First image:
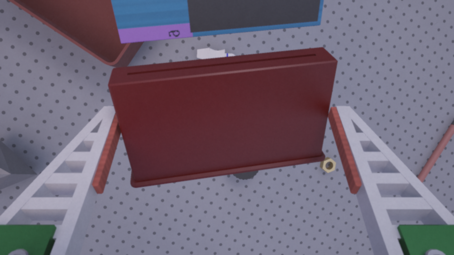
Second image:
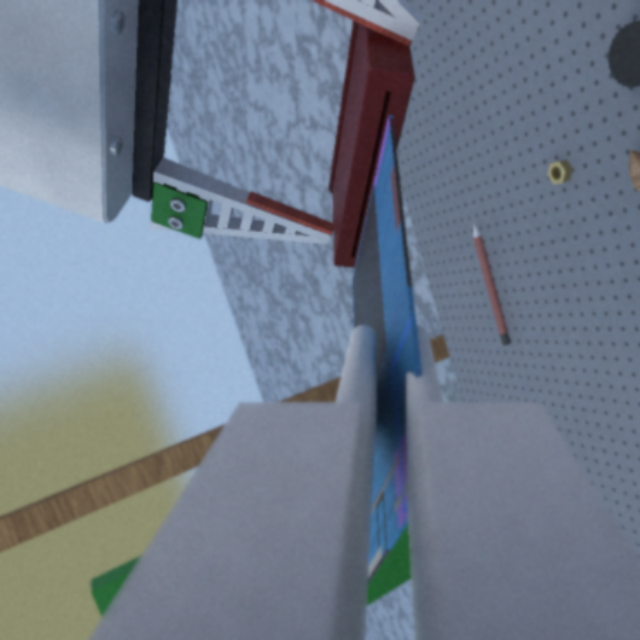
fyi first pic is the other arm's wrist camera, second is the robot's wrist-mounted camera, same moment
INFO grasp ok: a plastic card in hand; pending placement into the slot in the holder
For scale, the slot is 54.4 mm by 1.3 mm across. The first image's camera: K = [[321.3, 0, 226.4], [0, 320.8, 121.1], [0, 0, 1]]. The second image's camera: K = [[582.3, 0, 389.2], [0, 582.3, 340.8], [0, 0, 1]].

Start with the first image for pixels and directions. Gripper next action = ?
It's lined up and straight, so slide it straight in.
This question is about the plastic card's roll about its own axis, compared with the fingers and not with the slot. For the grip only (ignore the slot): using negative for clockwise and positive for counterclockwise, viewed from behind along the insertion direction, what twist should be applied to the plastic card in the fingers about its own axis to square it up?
12°
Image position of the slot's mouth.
[224, 64]
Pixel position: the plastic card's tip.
[224, 33]
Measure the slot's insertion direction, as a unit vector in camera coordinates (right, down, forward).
[0.03, 0.82, 0.58]
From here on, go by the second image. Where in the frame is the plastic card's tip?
[369, 208]
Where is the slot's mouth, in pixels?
[368, 185]
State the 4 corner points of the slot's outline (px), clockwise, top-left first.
[385, 95], [390, 95], [355, 255], [351, 255]
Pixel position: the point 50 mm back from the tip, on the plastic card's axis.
[379, 370]
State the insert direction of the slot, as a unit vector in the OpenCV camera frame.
[-0.06, -0.80, 0.59]
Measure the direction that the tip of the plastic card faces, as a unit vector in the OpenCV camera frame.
[-0.06, -0.80, 0.59]
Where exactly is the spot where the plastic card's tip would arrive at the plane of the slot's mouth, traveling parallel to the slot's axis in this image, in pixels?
[368, 186]
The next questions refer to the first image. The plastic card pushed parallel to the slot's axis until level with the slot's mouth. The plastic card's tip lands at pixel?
[225, 64]
